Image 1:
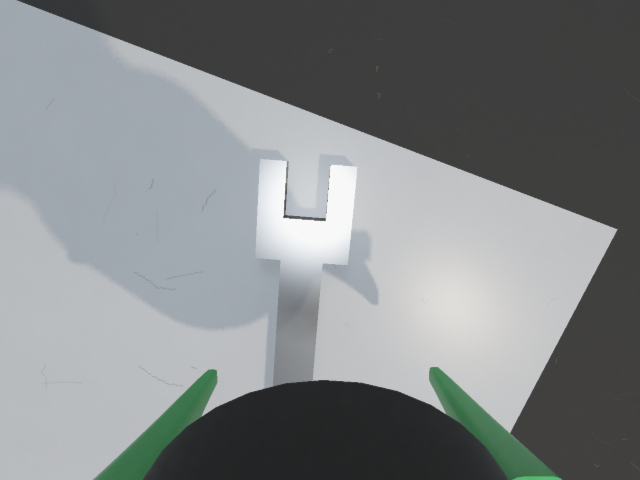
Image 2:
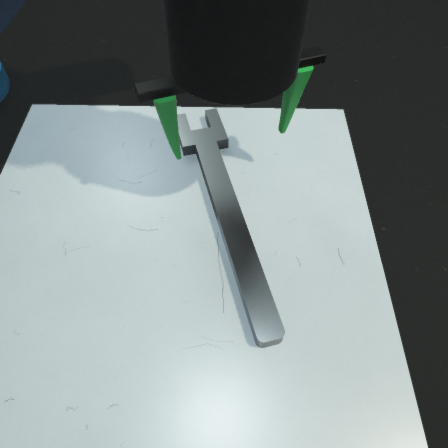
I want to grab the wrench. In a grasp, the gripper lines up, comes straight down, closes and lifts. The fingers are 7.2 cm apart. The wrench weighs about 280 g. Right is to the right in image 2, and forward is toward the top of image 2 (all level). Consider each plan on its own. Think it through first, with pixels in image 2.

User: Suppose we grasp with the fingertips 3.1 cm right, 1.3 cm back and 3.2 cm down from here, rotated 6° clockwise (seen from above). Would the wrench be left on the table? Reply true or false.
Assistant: Open fingertips: (225, 198) and (319, 180)
Their height above the table: 0.4 cm
Way in: a finger hits the wrench at (224, 191).
Answer: true

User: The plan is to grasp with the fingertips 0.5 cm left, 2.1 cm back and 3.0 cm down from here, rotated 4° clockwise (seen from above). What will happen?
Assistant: Open fingertips: (173, 205) and (270, 184)
Their height above the table: 0.6 cm
Way in: clear.
The fingers overlap it by 0.4 cm from their tips.
Width at the pads: 1.6 cm
Once gripped, the pads press on it head-on.
Weight: about 280 g
Center of mass: (222, 197), 0.1 cm horizontally from the middle of where it's gripped
The pads can hold that.
Answer: It's held firmly, and lifts cleanly.

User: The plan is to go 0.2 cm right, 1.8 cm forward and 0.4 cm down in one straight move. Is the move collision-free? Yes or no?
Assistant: Path of the gripper's tip: (231, 143) to (233, 130)
Height above the table: 3.6 cm to 3.2 cm
Nothing is in the way.
Answer: Yes

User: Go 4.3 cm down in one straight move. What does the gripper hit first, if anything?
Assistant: Path of the gripper's tip: (231, 143) to (229, 184)
Height above the table: 3.6 cm to -0.7 cm
After 3.7 cm, a finger hits the table at (274, 169).
Answer: The table

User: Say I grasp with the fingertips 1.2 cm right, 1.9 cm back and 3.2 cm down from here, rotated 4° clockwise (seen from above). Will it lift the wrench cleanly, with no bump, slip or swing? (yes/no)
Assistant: Open fingertips: (197, 205) and (293, 184)
Their height above the table: 0.4 cm
Way in: clear.
The fingers overlap it by 0.6 cm from their tips.
Width at the pads: 1.6 cm
Once gripped, the pads press on it head-on.
Weight: about 280 g
Center of mass: (222, 197), 0.2 cm horizontally from the middle of where it's gripped
The pads can hold that.
Answer: yes
